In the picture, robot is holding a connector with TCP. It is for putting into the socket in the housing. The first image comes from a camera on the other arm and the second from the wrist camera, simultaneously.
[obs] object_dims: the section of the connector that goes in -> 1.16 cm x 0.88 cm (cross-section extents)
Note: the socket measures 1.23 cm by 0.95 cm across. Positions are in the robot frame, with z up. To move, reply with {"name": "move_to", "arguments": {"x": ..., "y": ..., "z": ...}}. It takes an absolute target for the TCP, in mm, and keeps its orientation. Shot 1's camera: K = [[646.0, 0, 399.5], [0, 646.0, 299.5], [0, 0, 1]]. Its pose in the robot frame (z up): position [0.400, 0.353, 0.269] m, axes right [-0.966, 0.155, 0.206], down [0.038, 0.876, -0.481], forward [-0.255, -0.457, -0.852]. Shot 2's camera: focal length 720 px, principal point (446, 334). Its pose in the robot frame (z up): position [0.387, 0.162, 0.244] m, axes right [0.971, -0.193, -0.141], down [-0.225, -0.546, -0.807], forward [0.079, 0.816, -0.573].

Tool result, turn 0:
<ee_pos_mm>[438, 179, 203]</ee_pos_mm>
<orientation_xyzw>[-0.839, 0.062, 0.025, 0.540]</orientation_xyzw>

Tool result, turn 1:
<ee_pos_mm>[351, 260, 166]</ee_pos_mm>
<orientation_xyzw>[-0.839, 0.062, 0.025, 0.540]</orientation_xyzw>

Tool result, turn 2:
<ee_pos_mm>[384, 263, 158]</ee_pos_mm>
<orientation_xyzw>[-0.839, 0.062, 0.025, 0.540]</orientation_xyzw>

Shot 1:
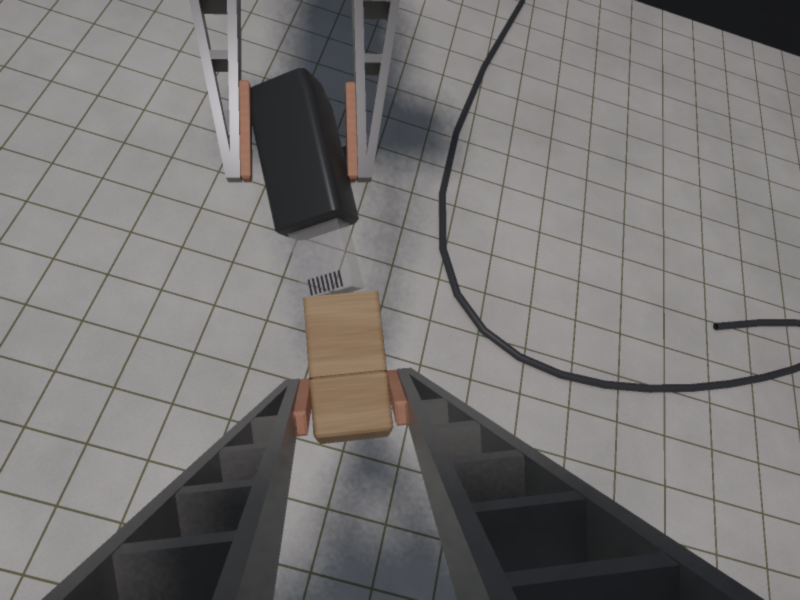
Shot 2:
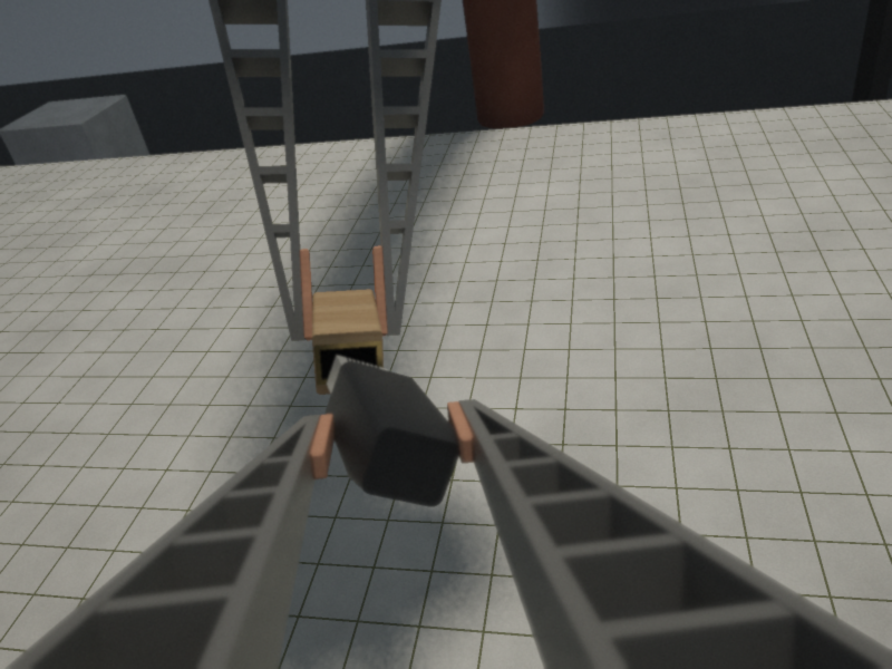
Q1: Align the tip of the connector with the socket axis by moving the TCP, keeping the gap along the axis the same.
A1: {"name": "move_to", "arguments": {"x": 383, "y": 263, "z": 160}}
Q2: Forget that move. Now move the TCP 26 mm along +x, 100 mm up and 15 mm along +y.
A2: {"name": "move_to", "arguments": {"x": 410, "y": 278, "z": 258}}
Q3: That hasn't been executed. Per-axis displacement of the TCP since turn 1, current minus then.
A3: [33, 3, -8]
